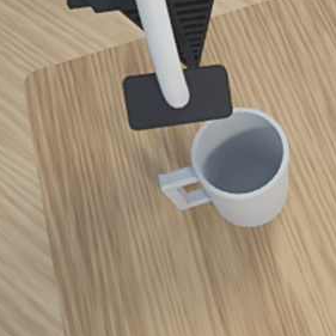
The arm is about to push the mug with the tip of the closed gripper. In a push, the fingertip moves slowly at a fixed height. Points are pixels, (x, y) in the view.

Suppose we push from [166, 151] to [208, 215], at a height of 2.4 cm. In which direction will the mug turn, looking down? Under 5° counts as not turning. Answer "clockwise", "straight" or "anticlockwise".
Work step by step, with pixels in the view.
In the view, it goes mostly down.
The center of mass is at [238, 176]. Projected to the push's height, it's at [240, 183].
The push's line passes left of the center of mass.
Pushing down, left of the center of mass, turns it counterclockwise.
Answer: anticlockwise
